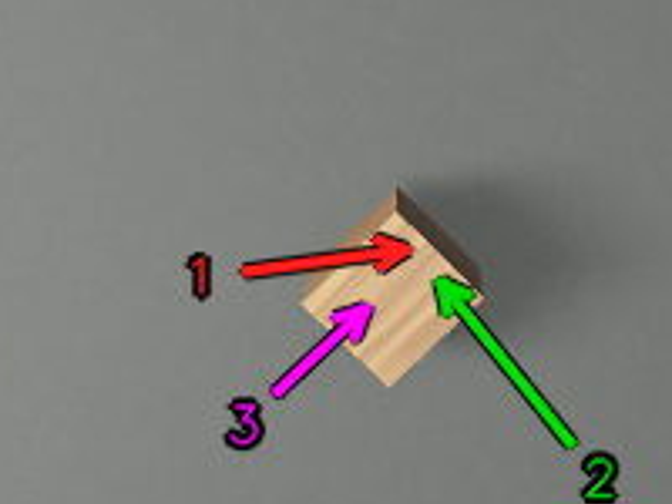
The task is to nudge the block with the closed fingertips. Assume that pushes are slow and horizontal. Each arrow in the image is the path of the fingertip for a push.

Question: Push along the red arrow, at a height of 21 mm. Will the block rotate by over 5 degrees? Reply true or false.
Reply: true
